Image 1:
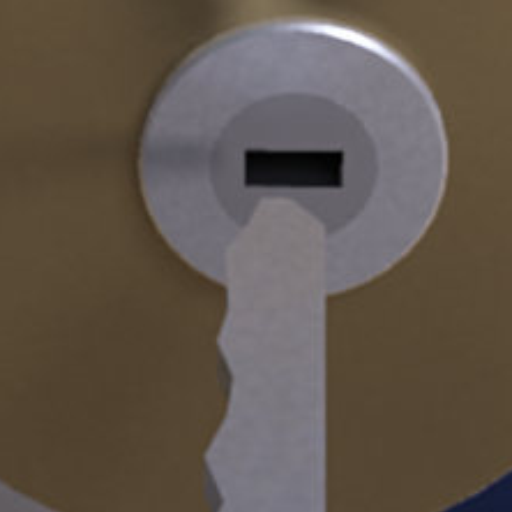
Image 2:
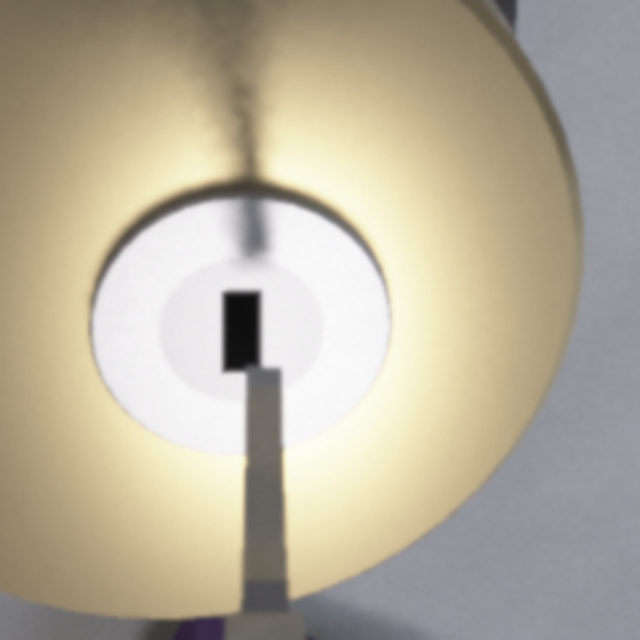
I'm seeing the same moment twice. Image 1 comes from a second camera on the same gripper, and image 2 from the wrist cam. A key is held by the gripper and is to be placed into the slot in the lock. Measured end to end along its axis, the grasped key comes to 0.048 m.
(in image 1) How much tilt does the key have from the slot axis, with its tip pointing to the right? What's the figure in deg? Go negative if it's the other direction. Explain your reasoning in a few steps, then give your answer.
Tip at (275, 213)
20 mm back along its center line: (263, 421)
If it were straight, that would be at (284, 412)
The difference has a component of 21.2 px to the left
At about 18.03 px/mm, that's 21.2 / 18.03 = 1.2 mm
Its rear end leans asin(1.2 / 20) = 3° that way, so its tip points to the right
Final answer: 3
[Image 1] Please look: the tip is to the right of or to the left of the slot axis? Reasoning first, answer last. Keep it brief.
Tip at (275, 213), slot at (293, 168)
Gap along the axis ≈ 8.6 mm
Pushed straight in, it lands at (273, 151)
Its miss has a component of 19.6 px to the left
Scale that way ≈ 13.19 px/mm
Offset = 19.6 / 13.19 = 1.5 mm
Final answer: left
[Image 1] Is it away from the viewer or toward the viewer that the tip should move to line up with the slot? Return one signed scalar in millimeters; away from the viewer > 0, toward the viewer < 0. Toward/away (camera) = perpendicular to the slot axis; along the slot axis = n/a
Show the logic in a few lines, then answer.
Image 1: tip at (275, 213), slot at (293, 168)
Image 2: tip at (264, 379), slot at (241, 331)
Let g be the gap along the axis, d the offset away from image 1's camera, and s the offset to the right in image 1
s ≈ -1.5 mm
In image 1 it looks 3.0 mm out along the axis: 0.5 g + 0.86 d + 0.01 s = 3.0
In image 2 it looks 1.5 mm across the axis (right is positive): -1.0 d + 0.06 s = 1.5
Solving: g = 8.8 mm, d = -1.6 mm
Final answer: 1.6
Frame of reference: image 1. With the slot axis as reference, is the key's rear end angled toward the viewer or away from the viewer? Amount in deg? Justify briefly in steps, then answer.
If it were straight, the key would be seen about 32° from end-on
It's seen about 34° from end-on
Its rear end leans 34 - 32 = 2° away from the viewer, so its tip points toward the viewer
Final answer: away, 2°
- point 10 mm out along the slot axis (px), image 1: (298, 243)
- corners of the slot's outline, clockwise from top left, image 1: (245, 149), (343, 150), (341, 187), (244, 186)
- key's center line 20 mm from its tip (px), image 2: (264, 573)
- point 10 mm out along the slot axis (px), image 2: (244, 411)
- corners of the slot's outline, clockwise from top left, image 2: (220, 289), (262, 288), (262, 372), (221, 373)
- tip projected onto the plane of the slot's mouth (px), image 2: (260, 313)
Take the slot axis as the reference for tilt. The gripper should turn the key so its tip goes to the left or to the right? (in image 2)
So the tip goes to the left.
